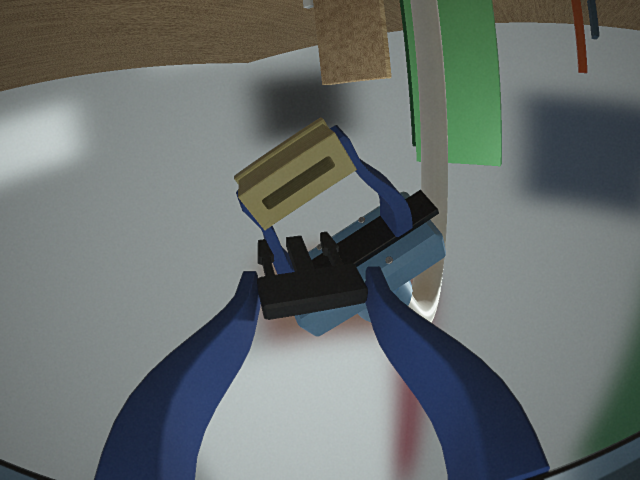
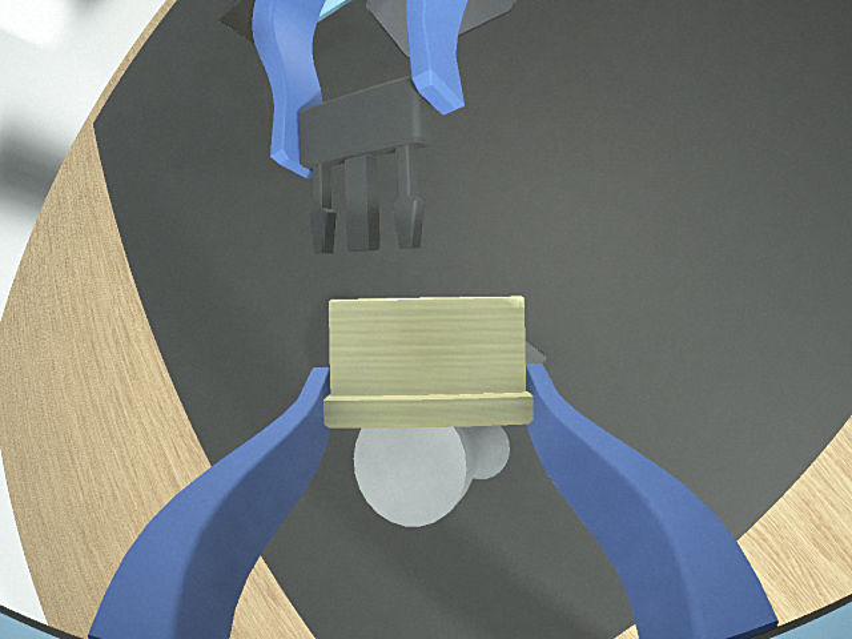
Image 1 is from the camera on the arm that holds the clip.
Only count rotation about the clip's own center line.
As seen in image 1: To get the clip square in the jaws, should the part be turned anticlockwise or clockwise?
anticlockwise
